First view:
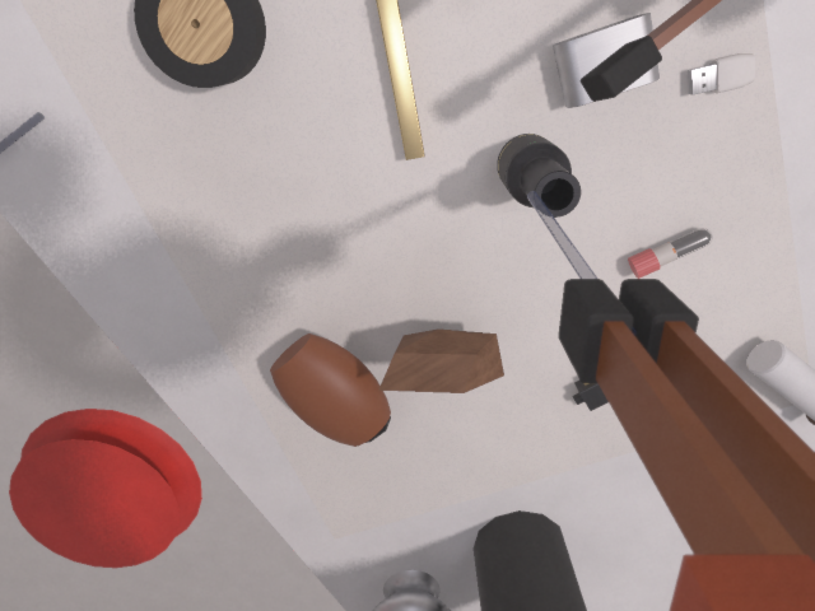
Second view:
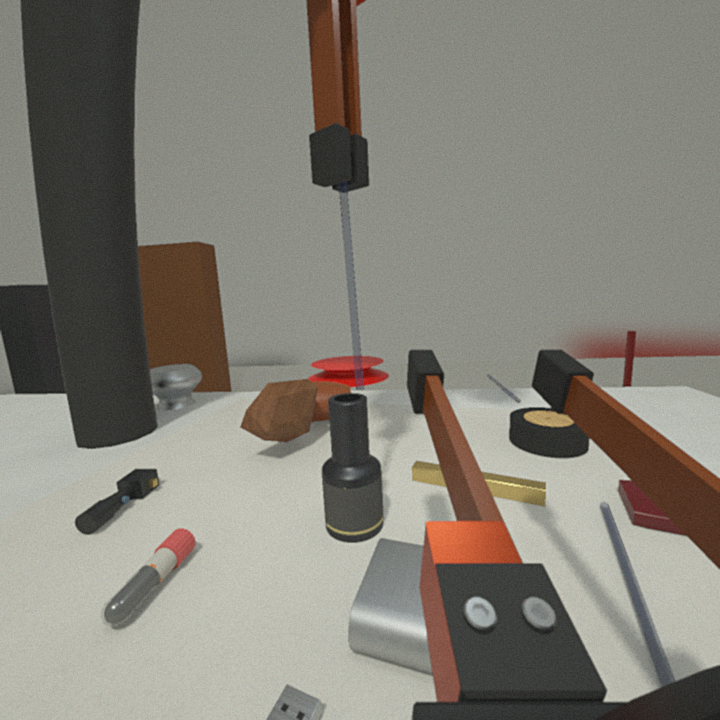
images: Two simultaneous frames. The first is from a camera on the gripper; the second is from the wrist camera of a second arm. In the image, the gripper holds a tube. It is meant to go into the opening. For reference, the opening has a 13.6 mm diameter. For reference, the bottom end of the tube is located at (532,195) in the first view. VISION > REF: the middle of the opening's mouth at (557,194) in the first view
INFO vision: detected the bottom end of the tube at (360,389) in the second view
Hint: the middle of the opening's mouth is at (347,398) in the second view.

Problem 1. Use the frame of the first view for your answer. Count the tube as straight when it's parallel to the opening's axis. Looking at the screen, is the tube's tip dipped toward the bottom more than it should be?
No
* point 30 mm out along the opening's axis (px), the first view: (576,213)
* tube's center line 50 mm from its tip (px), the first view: (560,237)
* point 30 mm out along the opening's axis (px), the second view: (344,338)
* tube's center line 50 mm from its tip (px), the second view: (351,292)
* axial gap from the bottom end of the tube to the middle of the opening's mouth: 2 mm
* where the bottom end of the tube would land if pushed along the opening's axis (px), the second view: (360,392)
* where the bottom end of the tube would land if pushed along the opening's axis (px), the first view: (531,194)
